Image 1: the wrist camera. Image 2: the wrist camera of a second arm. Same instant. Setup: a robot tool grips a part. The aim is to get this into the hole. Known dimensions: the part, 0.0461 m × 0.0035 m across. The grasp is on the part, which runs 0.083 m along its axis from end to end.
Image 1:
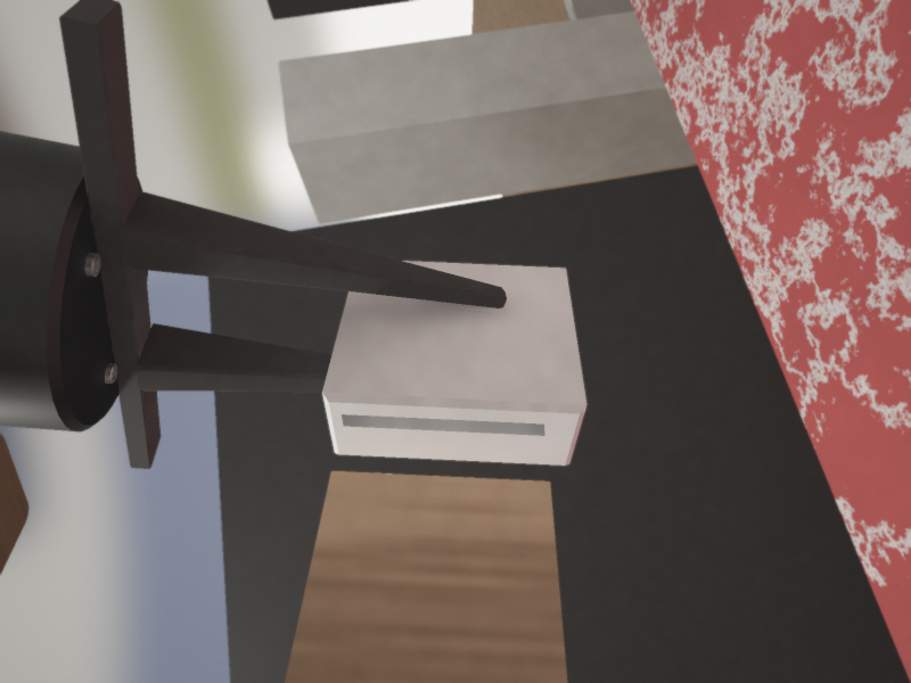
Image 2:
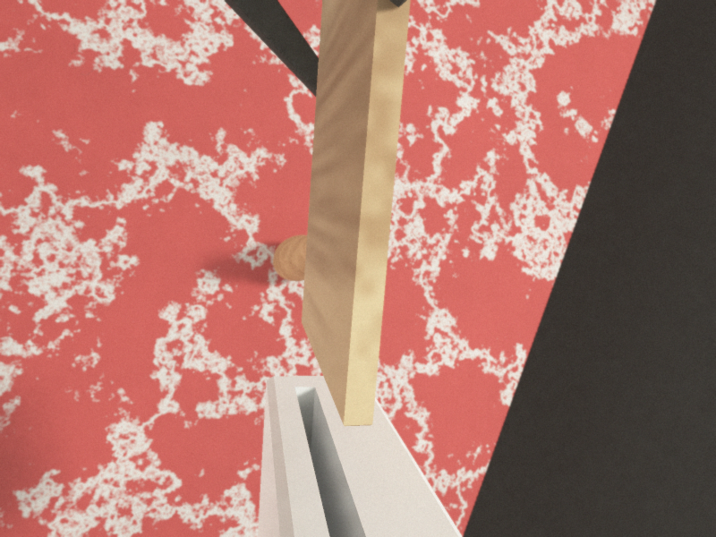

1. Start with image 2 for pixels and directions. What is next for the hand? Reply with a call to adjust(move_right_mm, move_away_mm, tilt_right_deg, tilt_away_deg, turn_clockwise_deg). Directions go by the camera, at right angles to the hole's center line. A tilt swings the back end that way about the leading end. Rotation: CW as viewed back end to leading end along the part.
adjust(0.0, 0.0, 0, 0, 0)
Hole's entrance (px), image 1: [444, 425]
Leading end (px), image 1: [440, 480]
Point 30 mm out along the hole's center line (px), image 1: [436, 549]
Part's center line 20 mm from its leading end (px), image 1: [434, 572]
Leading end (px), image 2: [326, 359]
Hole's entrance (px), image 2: [320, 442]
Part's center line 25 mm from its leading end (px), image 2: [337, 208]
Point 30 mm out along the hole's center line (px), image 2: [333, 267]
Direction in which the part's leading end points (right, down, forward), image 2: [-0.08, 0.99, 0.13]
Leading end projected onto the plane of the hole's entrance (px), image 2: [320, 442]
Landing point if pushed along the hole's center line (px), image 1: [444, 425]
